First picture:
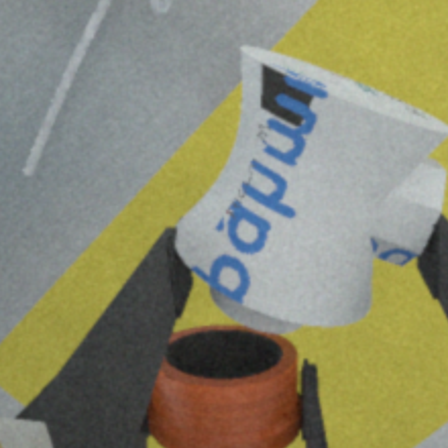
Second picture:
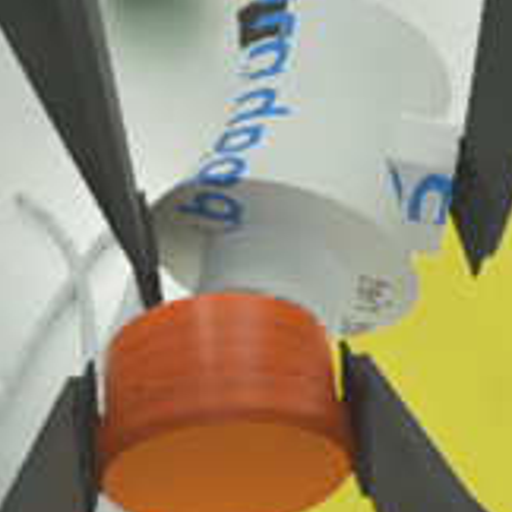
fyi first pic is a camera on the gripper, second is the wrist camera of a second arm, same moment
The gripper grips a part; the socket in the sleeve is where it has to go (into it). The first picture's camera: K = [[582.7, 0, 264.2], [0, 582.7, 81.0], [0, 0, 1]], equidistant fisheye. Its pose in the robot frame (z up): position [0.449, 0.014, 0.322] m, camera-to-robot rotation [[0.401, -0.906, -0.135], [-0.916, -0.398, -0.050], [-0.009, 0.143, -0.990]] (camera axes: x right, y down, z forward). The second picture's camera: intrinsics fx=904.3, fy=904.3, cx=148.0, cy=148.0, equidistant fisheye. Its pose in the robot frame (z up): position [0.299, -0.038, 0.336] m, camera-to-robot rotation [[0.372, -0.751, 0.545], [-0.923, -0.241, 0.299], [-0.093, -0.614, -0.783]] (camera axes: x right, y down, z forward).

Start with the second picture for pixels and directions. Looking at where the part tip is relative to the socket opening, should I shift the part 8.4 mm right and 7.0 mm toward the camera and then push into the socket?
No. That move goes the wrong way. Tilt the part's rear end 21.0° left and 7.9° away from the camera, pivoting on its tip. Move the part 8.4 mm left and 7.0 mm toward the camera. Then slide it straight in.

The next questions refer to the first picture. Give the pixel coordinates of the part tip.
(256, 304)

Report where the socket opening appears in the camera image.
(223, 352)

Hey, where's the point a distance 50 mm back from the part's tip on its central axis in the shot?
(327, 137)

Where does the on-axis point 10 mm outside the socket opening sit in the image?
(222, 318)

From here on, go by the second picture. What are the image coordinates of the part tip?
(260, 324)

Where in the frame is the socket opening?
(217, 360)

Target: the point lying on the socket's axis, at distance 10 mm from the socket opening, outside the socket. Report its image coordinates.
(213, 315)

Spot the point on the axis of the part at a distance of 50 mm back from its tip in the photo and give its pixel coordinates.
(318, 126)

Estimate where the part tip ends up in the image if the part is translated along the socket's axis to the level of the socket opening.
(266, 376)

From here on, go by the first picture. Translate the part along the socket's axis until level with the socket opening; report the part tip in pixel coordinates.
(256, 342)

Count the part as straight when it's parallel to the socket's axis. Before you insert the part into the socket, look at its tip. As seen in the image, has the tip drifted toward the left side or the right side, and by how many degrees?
The left side, 20.3 degrees

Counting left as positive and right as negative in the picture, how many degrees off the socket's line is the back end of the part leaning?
-20.3°
